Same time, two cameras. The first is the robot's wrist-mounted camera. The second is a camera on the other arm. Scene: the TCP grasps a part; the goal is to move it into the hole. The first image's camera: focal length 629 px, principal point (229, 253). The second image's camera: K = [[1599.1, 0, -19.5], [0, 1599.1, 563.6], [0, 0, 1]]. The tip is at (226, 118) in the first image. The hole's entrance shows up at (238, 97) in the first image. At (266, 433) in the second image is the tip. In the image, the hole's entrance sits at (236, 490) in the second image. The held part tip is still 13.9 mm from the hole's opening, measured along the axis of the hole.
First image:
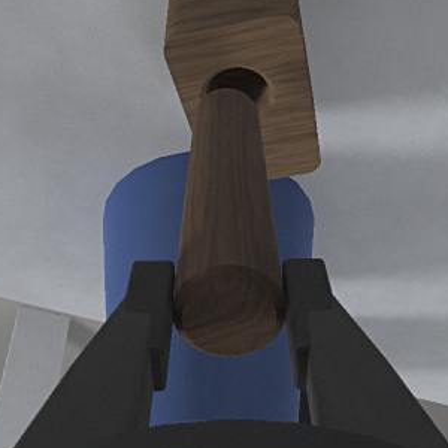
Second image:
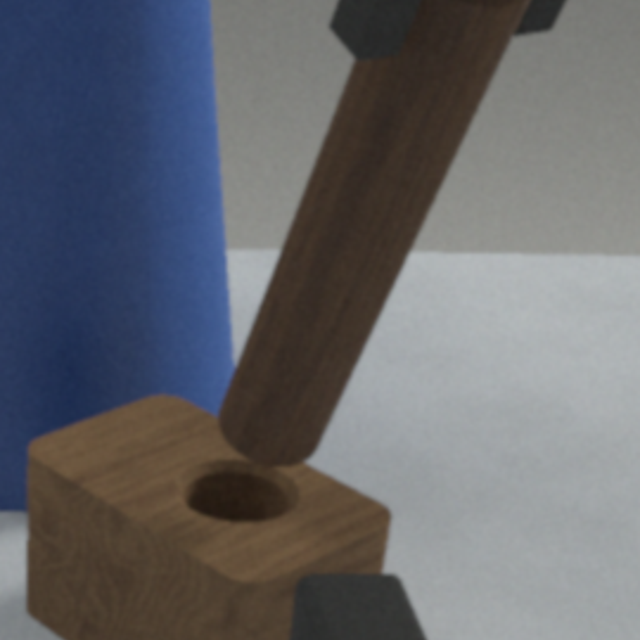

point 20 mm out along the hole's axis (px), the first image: (238, 136)
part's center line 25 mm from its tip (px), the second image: (302, 347)
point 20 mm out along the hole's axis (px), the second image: (245, 405)
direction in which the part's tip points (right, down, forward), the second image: [-0.14, 0.60, 0.79]
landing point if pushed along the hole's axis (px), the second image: (259, 492)
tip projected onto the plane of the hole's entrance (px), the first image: (226, 91)

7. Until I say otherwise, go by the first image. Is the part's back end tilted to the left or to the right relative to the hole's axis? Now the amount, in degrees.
1 deg right

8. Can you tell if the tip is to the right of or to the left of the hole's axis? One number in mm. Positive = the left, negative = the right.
4

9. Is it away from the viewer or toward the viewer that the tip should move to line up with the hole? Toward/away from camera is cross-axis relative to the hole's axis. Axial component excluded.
away

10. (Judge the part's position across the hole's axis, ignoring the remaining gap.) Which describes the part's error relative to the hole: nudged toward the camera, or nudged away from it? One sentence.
It's nudged toward the camera.

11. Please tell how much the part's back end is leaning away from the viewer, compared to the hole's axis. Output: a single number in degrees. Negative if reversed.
-22

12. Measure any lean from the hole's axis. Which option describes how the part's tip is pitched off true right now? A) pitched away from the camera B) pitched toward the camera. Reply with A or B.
A

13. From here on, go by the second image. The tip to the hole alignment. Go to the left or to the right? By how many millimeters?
5 mm left

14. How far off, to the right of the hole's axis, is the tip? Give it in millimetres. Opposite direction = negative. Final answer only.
5
